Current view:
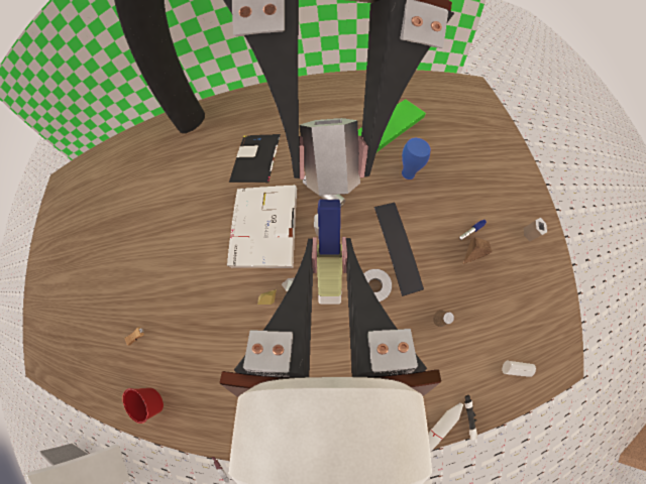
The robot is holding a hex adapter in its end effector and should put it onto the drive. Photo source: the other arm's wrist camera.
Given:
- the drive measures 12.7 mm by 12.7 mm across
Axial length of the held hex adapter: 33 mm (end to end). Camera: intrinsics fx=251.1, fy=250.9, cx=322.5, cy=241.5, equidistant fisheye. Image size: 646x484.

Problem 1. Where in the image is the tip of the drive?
(329, 202)

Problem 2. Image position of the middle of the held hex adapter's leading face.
(333, 185)

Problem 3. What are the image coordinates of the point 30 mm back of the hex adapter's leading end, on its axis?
(328, 128)

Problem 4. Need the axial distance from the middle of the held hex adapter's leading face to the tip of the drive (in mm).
13 mm

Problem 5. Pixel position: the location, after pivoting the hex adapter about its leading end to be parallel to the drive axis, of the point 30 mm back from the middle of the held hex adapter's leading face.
(333, 128)

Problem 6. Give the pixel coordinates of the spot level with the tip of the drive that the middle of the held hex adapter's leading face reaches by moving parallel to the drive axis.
(333, 207)

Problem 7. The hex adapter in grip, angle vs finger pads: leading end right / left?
right

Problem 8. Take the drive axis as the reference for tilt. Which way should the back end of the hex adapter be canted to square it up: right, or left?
It should be canted right.

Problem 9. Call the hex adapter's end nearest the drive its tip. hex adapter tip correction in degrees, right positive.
-4

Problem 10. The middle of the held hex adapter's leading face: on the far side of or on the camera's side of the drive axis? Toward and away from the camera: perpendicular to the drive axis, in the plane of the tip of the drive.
camera's side

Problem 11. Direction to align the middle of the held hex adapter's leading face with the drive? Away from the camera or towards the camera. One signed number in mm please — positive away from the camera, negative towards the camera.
5
